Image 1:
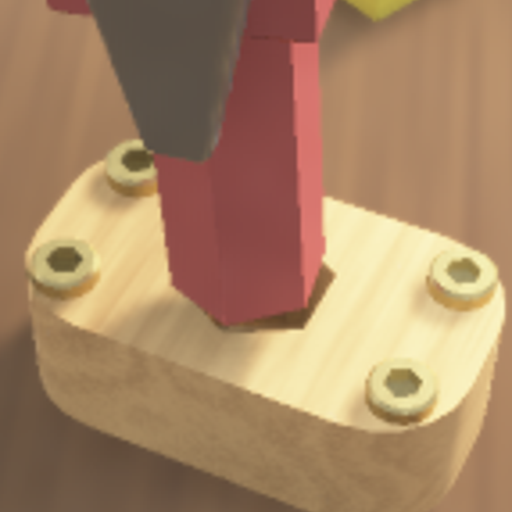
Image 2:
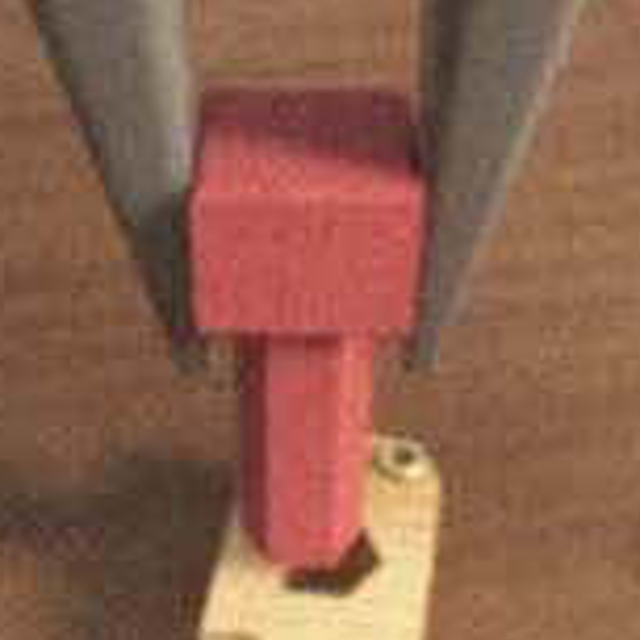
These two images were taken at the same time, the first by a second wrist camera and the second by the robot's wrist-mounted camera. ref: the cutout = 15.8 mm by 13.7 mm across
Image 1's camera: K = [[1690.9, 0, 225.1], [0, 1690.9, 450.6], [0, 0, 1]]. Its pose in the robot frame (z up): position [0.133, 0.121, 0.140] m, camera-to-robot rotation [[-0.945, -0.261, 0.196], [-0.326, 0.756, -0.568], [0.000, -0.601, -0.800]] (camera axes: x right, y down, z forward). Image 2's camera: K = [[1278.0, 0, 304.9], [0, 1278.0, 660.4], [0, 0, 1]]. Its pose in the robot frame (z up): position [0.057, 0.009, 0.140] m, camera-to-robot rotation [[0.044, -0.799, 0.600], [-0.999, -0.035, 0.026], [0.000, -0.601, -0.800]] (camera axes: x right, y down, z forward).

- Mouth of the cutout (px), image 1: [257, 279]
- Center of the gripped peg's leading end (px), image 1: [248, 268]
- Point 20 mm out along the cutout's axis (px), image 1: [261, 127]
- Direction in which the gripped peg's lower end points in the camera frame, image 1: [0.07, 0.63, 0.77]
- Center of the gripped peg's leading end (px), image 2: [300, 529]
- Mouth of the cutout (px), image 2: [324, 555]
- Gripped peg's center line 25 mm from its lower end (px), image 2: [302, 364]
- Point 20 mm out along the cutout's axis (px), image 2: [326, 441]
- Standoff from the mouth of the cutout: 5 mm
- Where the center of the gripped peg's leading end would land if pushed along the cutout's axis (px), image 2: [300, 554]
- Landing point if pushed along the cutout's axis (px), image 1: [248, 302]
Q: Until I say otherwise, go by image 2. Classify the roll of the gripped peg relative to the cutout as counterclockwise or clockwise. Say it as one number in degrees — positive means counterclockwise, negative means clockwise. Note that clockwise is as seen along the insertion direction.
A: 9
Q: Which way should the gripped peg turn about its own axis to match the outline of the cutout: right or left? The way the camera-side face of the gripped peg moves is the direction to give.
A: Left
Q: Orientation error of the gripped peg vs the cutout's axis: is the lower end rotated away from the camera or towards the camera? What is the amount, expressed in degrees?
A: 5 degrees towards
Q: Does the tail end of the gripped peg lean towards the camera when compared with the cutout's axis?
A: No
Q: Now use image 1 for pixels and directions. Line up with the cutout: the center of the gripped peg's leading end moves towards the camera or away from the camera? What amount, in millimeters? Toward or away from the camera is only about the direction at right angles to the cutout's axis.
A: 3 mm away
